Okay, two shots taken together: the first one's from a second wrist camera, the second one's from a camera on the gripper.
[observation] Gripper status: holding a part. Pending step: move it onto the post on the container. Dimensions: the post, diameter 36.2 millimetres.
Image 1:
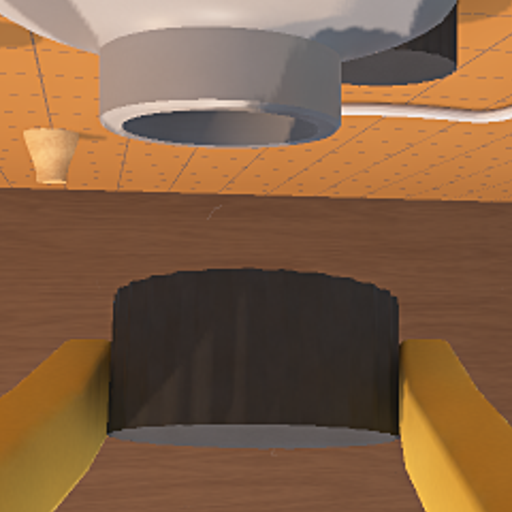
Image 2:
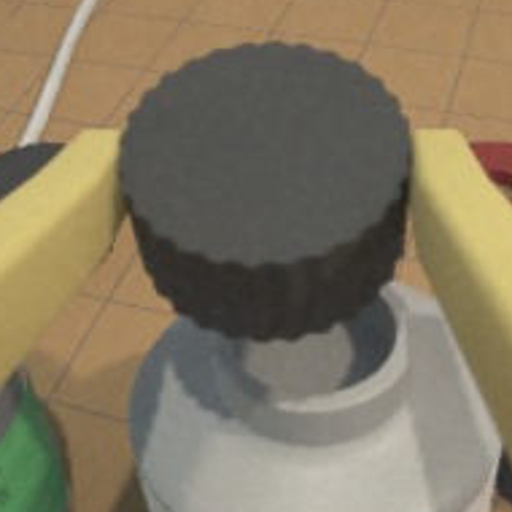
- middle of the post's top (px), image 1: (221, 129)
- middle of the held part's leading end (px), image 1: (258, 303)
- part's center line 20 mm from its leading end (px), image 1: (255, 438)
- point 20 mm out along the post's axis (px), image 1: (222, 261)
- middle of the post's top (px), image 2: (312, 329)
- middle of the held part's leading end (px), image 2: (271, 227)
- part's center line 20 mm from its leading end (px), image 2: (264, 142)
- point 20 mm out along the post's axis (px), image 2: (309, 245)
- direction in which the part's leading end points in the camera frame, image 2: [-0.01, 0.69, 0.73]
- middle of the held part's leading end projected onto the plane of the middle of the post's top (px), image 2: (279, 340)
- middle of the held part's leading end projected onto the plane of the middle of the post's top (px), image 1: (258, 126)
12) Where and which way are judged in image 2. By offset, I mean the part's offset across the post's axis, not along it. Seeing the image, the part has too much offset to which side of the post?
The left
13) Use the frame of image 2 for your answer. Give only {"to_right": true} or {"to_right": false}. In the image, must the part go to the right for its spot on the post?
{"to_right": true}
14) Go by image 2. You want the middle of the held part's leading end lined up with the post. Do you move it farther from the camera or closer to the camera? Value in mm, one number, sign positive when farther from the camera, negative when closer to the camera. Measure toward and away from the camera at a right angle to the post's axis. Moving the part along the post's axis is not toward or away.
2.2
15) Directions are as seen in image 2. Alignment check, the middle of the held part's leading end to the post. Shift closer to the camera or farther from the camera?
farther
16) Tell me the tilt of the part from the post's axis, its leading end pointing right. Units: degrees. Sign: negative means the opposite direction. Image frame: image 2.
1
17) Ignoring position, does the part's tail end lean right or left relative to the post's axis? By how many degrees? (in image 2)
left, 1 deg
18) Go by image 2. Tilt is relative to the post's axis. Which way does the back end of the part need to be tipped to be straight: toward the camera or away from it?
The back end needs to be tipped away from the camera.
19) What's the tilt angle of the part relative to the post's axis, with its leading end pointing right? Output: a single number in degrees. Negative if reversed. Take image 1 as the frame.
2
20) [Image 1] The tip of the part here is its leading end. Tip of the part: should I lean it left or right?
Left.
